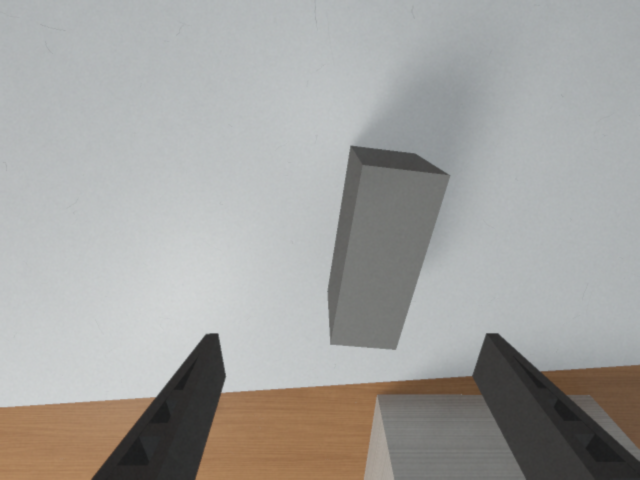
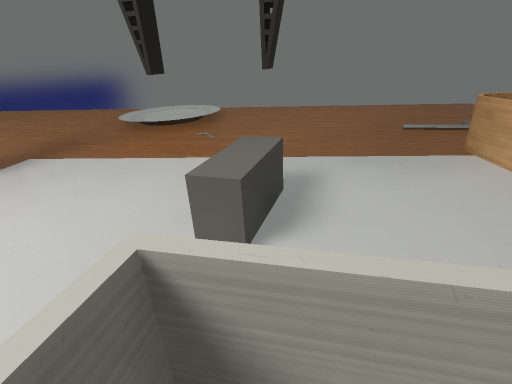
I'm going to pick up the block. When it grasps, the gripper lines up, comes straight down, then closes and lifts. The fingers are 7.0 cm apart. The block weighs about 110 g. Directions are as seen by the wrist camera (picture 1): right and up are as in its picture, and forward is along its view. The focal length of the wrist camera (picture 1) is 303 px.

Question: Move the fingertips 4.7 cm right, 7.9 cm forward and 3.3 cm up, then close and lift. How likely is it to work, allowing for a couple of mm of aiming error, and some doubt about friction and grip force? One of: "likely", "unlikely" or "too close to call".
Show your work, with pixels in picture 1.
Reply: Open fingertips: (359, 236) and (489, 236)
Their height above the table: 0.9 cm
Way in: a finger hits the block at (363, 254).
Answer: unlikely
